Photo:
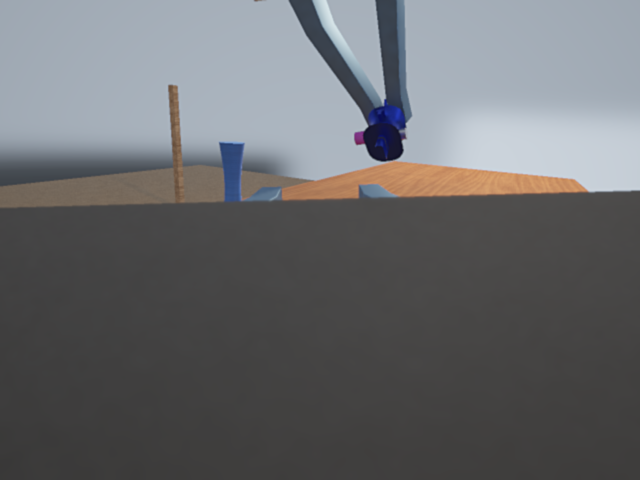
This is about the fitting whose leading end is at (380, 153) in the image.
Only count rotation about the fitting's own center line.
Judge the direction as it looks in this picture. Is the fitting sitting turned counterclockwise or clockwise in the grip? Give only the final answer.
Clockwise
